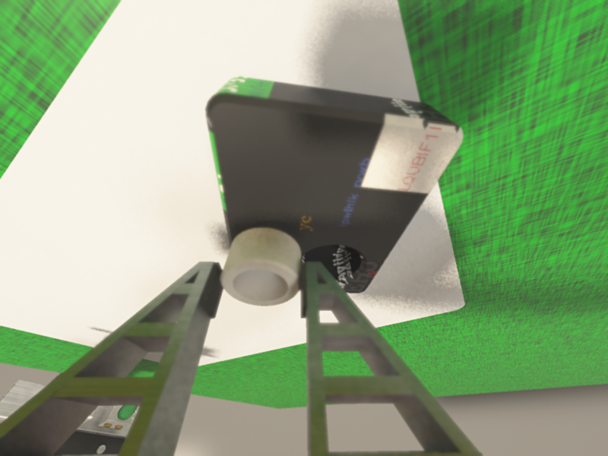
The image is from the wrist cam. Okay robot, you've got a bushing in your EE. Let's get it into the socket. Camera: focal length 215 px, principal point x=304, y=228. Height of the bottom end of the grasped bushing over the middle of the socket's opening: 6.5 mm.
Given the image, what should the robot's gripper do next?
Swing the bushing's rear end 4 degrees away from the camera, pivoting on its leading end. Move the bushing 26 mm right and 19 mm away from the camera. Then guide it straight in.
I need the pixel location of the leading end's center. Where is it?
x=266, y=253
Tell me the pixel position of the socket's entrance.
x=330, y=267
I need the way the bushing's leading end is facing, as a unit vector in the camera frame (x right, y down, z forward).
[-0.01, -0.65, 0.76]
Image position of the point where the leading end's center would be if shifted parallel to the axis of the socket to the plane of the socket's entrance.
x=268, y=240
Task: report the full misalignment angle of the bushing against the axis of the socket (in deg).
4
